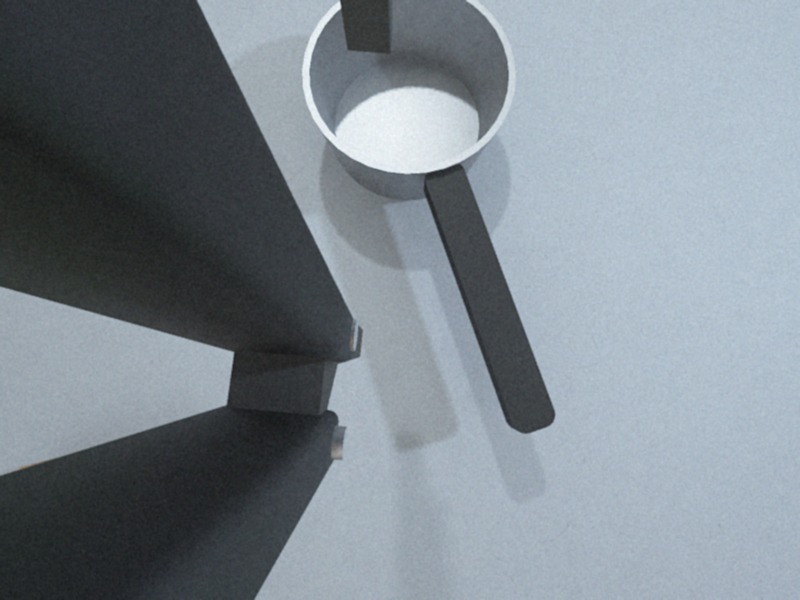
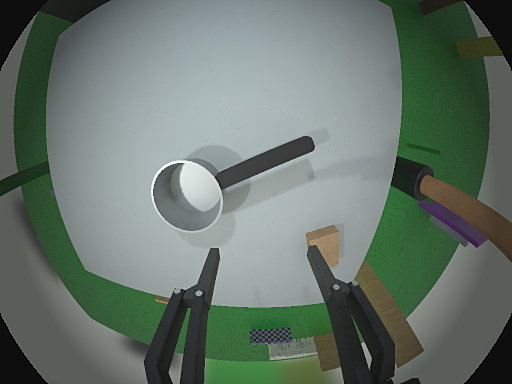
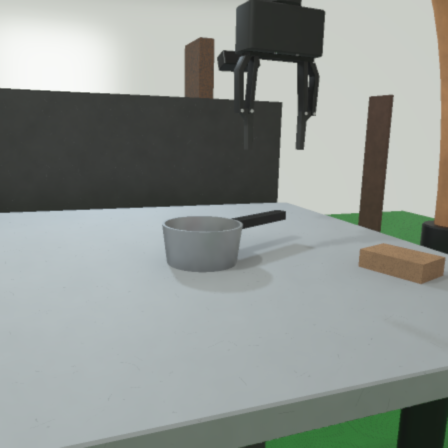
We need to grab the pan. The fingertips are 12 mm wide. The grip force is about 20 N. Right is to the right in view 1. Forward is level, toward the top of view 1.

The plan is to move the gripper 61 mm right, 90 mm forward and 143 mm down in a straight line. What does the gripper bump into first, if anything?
The pan
